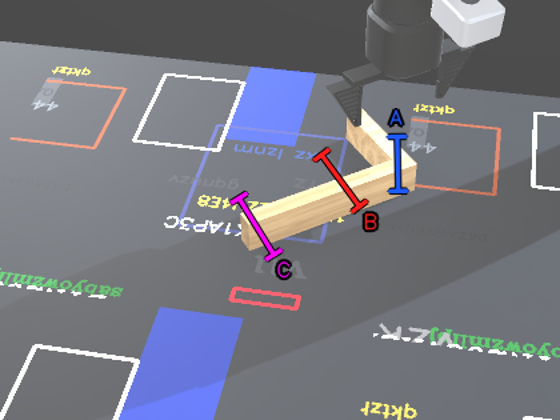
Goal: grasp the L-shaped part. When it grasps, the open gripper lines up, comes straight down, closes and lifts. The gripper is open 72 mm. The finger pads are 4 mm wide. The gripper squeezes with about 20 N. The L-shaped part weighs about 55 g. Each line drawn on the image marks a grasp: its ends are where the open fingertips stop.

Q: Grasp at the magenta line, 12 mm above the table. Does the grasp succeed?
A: Yes.
